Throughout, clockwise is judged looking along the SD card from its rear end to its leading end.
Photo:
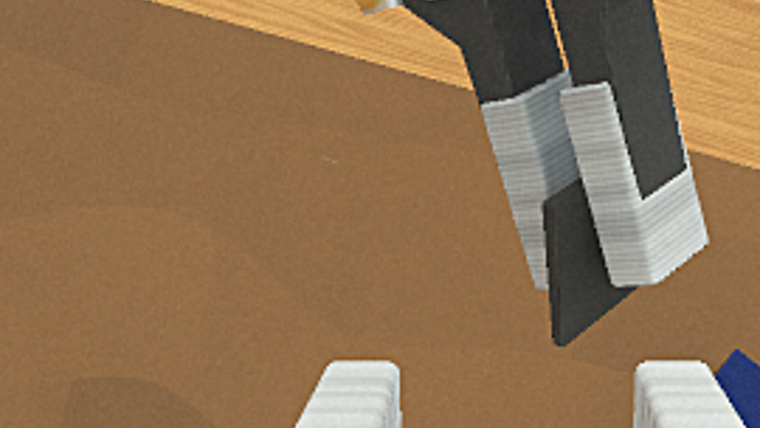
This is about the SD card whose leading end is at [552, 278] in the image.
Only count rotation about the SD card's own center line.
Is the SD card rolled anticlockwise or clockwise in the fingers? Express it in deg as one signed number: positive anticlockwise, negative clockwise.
15.7

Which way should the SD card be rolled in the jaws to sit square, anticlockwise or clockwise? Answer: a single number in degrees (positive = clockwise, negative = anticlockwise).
15.7
